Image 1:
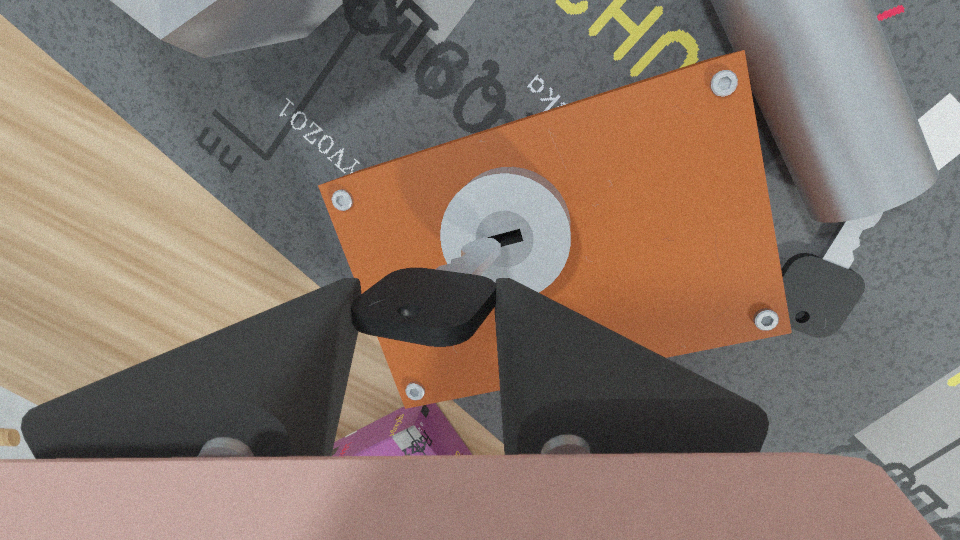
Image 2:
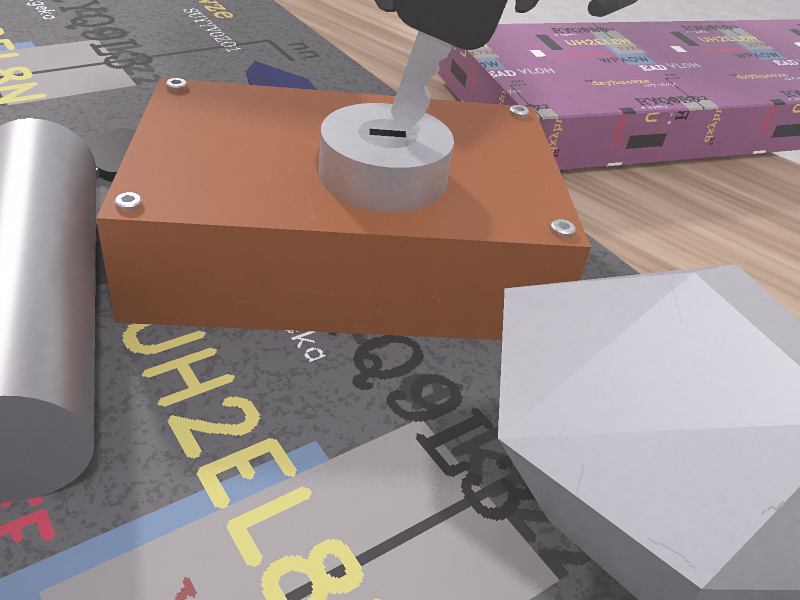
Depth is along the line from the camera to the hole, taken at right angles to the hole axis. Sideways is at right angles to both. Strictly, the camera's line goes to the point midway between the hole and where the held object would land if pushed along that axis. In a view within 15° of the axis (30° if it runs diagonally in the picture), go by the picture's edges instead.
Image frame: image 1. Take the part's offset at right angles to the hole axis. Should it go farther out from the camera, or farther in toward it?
Farther in toward the camera, 2 mm.
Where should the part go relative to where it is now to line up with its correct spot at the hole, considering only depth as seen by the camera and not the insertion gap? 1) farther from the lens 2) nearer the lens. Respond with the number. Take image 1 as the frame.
2
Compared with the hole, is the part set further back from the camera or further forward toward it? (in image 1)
Further back
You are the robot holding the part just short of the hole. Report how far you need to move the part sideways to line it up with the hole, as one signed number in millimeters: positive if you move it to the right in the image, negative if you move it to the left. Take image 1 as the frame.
+3 mm
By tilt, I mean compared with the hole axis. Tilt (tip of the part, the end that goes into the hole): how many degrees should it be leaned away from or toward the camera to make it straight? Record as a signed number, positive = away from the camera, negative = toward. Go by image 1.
9°
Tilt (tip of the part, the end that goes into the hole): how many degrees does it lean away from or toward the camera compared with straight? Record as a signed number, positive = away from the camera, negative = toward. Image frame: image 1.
-9°
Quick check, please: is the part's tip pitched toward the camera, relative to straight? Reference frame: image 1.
Yes
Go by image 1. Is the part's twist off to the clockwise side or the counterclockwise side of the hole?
clockwise
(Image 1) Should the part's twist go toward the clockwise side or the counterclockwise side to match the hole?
counterclockwise
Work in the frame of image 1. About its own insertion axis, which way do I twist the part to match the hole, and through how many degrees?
Counterclockwise, through 18 degrees.
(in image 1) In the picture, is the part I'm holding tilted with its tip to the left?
No
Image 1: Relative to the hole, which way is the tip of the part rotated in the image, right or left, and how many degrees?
Right, 9 degrees
